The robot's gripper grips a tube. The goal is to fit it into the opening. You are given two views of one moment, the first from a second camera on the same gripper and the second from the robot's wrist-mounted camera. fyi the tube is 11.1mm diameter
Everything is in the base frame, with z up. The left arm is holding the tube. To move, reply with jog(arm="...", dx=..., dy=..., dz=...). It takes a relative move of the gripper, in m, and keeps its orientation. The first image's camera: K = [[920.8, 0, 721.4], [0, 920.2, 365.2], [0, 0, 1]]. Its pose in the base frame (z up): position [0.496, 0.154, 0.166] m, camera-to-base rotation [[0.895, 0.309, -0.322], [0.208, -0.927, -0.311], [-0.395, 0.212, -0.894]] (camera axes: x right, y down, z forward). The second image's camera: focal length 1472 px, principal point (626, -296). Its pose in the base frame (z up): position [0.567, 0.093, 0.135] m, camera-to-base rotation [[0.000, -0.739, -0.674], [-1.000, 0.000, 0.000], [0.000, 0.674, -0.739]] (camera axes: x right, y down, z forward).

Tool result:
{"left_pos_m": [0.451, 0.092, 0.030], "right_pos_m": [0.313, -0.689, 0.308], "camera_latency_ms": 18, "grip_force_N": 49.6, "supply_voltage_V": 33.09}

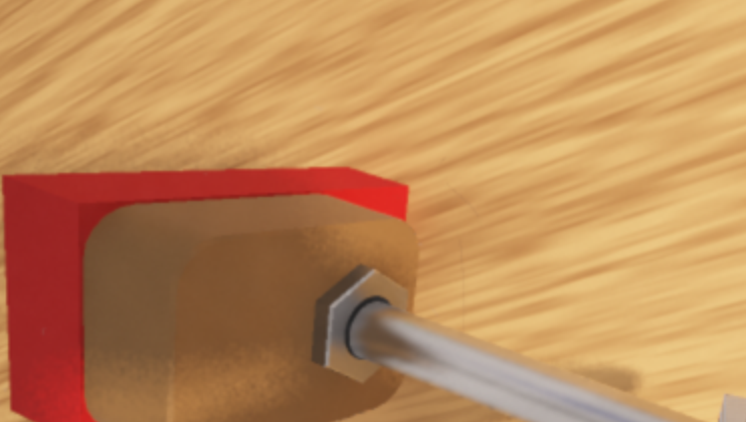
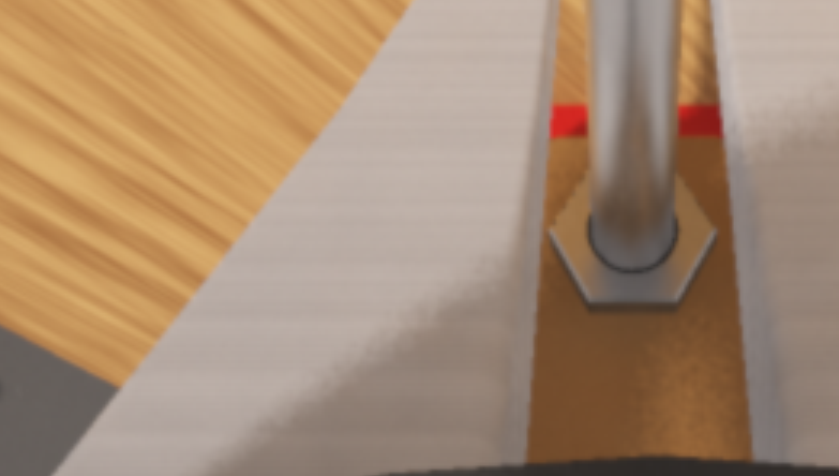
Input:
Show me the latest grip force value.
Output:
49.6 N
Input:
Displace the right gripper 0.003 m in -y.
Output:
jog(arm="right", dx=0.000, dy=-0.003, dz=0.000)
